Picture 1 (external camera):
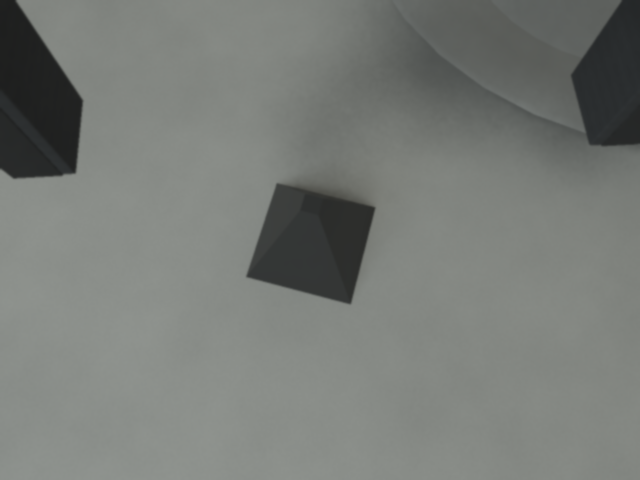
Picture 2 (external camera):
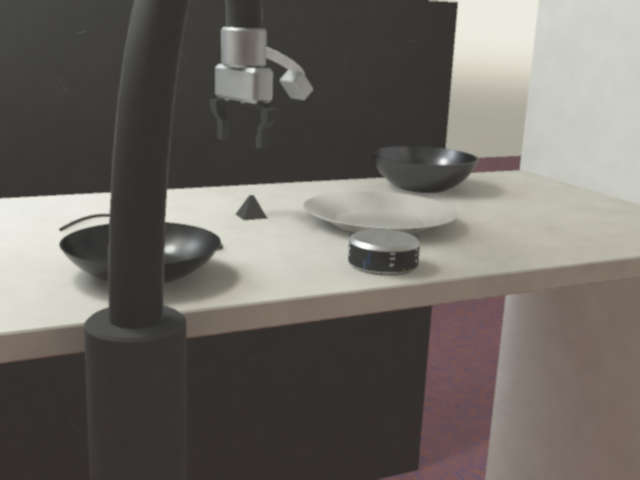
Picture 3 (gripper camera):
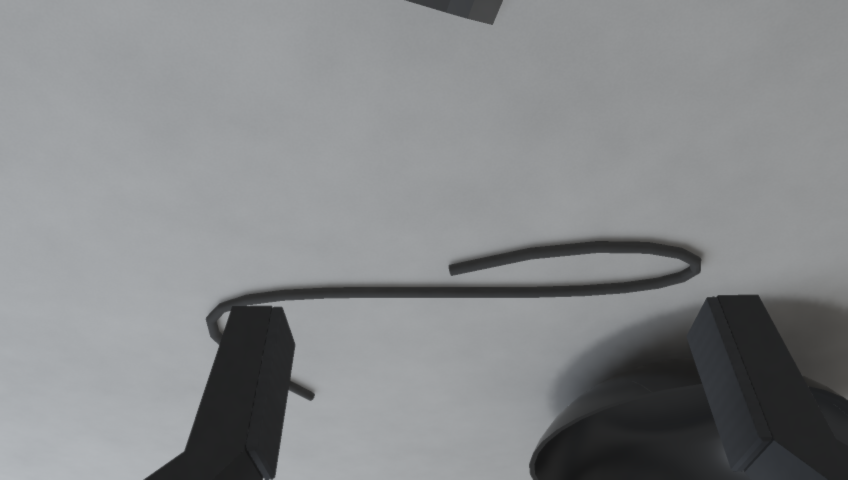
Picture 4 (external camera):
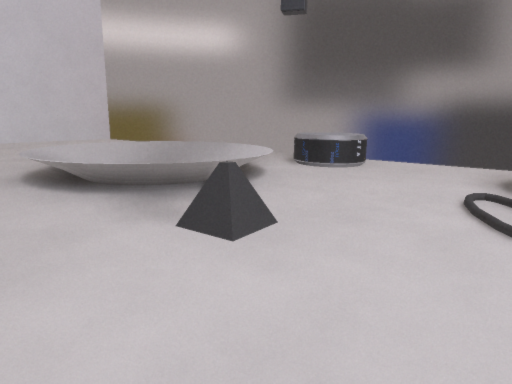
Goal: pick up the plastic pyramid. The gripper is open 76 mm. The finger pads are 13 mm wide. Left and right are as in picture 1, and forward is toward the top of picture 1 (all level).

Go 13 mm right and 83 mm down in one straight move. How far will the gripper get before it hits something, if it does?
All the way
